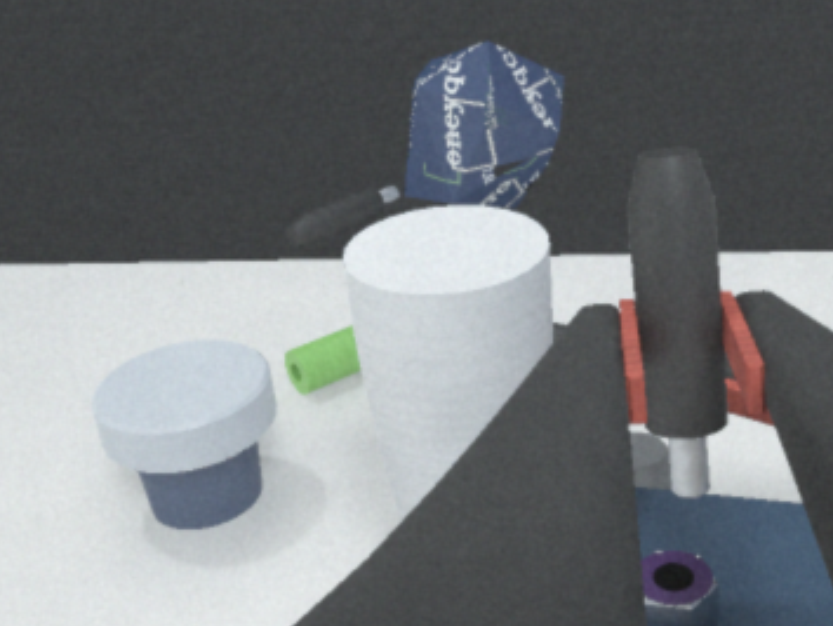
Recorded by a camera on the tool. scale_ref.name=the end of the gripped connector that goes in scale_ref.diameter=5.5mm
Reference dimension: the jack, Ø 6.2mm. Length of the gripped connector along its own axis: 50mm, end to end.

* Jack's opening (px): (673, 577)
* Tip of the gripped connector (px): (691, 493)
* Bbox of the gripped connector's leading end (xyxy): [678, 487, 704, 499]
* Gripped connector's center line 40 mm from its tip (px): (672, 222)
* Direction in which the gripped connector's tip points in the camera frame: [0.09, 0.96, 0.25]
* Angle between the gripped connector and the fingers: 90°
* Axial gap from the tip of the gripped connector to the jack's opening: 1.31 cm
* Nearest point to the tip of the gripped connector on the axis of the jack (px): (673, 506)
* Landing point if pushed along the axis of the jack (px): (690, 563)

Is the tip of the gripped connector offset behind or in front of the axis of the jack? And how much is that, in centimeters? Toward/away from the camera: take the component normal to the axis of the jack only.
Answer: Behind, 0.31 cm

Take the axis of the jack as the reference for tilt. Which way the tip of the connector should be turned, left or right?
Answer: It should be turned to the left.

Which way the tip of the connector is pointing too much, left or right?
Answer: It points too much to the right.

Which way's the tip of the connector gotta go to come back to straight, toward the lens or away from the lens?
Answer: Away

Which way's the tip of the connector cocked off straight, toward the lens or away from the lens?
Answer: Toward
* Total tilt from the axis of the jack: 12°
